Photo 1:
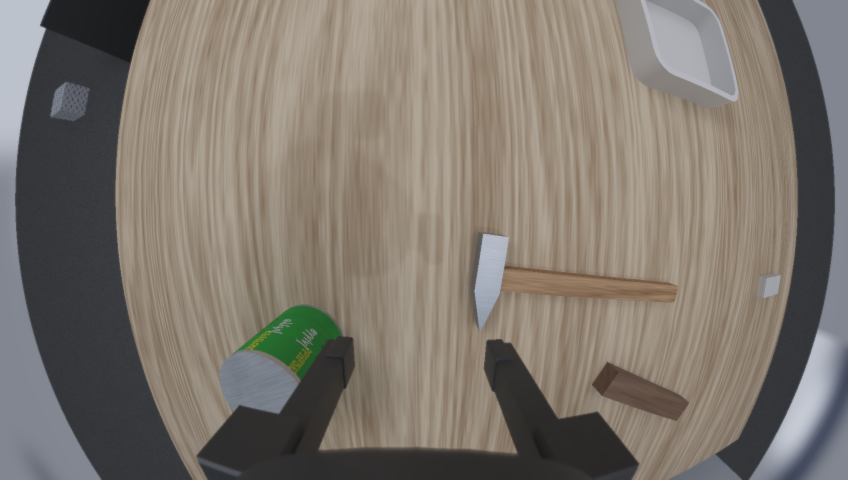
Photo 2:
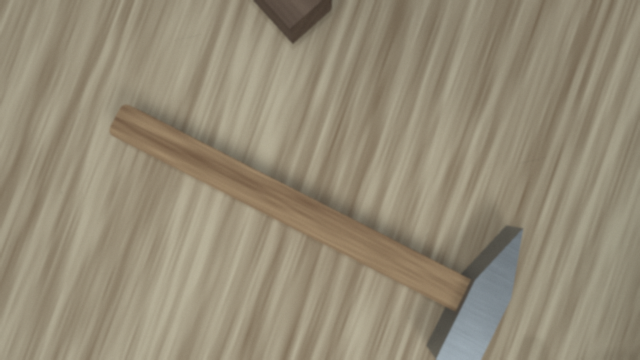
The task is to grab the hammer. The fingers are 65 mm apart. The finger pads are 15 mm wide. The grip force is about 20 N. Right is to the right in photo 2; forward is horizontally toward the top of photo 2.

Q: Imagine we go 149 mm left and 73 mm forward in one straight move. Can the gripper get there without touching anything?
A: Yes.
